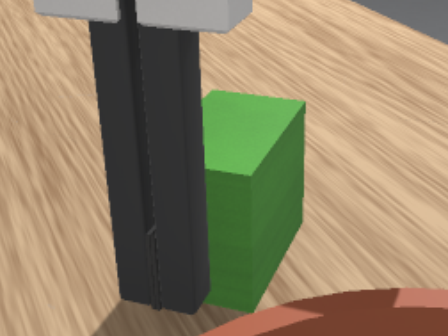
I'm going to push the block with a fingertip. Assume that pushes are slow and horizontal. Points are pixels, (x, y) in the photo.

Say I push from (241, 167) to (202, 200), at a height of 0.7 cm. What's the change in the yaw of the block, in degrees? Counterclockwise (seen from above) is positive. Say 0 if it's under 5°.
12
